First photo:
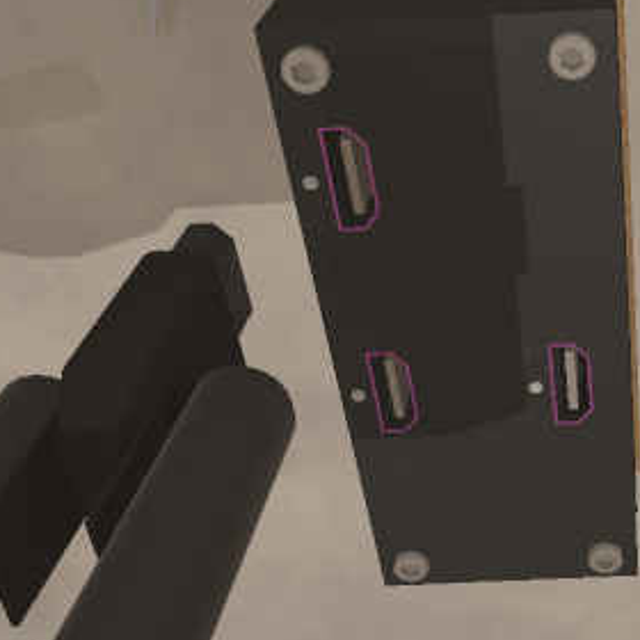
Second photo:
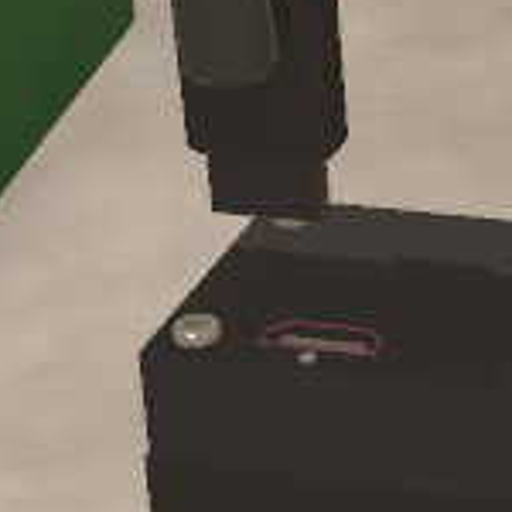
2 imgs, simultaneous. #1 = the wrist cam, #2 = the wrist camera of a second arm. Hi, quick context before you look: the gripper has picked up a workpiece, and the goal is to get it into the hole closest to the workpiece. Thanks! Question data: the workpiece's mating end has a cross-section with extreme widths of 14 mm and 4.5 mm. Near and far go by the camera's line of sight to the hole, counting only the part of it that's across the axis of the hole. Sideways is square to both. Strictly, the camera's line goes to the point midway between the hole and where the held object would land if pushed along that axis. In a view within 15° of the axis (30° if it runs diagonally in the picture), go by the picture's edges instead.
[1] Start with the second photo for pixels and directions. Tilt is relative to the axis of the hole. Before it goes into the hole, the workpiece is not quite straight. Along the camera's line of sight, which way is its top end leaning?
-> Toward the camera
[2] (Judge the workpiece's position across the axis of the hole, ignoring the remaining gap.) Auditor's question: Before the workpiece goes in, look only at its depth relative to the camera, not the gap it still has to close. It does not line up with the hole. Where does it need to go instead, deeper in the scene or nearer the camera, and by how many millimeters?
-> Deeper in the scene, 9 mm
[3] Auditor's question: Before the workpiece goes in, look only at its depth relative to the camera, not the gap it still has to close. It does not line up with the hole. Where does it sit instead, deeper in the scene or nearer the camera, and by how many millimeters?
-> Nearer the camera, 9 mm
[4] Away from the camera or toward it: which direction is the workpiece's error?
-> Toward the camera.
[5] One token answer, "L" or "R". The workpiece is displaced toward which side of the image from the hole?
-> L
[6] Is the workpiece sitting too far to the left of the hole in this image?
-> Yes
